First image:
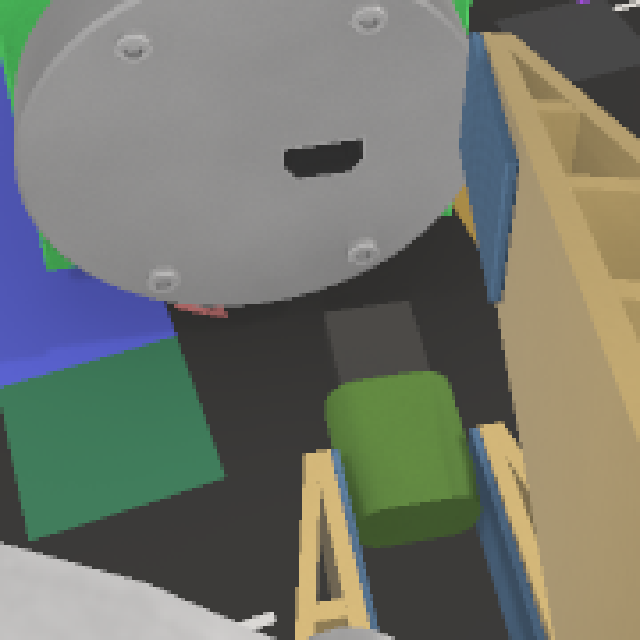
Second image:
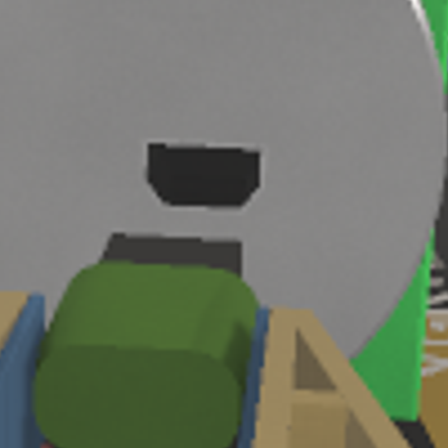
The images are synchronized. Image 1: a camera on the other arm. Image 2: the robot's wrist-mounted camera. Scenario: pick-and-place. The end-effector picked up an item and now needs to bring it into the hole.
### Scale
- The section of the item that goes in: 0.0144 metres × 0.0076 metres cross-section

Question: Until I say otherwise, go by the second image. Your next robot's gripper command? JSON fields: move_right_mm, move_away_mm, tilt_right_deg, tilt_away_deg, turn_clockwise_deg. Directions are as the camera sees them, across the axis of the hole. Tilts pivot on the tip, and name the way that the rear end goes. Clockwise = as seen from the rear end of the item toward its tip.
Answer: {"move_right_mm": 0.0, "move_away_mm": 0.1, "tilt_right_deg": 0, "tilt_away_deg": 0, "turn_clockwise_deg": 0}
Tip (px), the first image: [366, 319]
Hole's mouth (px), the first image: [323, 159]
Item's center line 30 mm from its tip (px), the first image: [408, 479]
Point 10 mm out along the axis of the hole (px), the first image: [333, 198]
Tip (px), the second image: [176, 269]
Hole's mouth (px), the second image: [203, 176]
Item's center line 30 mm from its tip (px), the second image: [145, 373]
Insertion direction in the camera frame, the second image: [0.04, -0.35, 0.94]
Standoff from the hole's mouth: 38 mm
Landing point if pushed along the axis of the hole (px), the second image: [203, 176]
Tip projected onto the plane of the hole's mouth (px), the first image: [323, 159]
